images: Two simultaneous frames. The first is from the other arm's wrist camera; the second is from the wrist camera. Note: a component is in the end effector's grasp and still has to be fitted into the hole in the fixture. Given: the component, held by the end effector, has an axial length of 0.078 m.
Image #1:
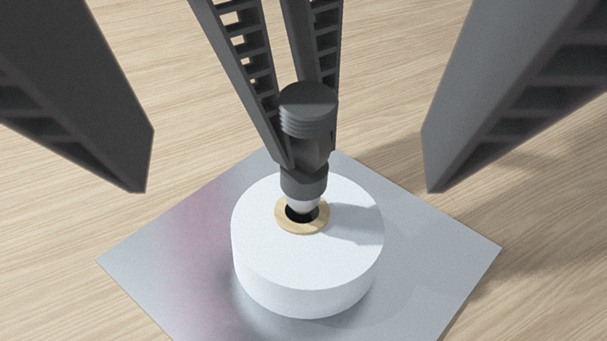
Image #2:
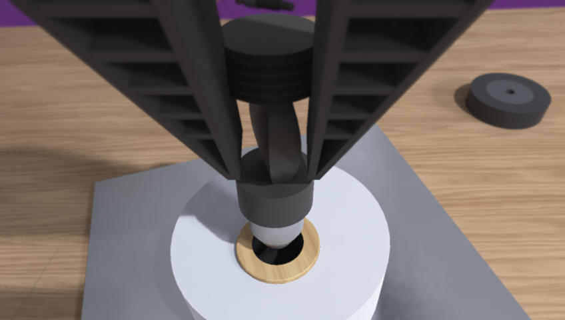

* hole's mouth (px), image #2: [277, 242]

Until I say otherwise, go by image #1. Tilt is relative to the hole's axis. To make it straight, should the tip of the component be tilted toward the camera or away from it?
The tip should be tilted 4° toward the camera.
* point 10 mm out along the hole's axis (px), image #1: [302, 198]
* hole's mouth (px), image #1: [301, 210]
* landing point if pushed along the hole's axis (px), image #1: [302, 210]
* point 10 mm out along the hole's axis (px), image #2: [276, 226]
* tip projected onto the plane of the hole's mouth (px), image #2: [277, 242]
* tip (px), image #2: [277, 236]
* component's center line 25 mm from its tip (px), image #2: [275, 189]
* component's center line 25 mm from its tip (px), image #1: [303, 177]

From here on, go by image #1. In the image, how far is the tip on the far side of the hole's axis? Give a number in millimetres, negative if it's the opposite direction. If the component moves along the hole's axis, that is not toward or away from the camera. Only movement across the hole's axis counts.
0.0
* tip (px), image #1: [302, 206]
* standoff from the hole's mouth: 3.6 mm
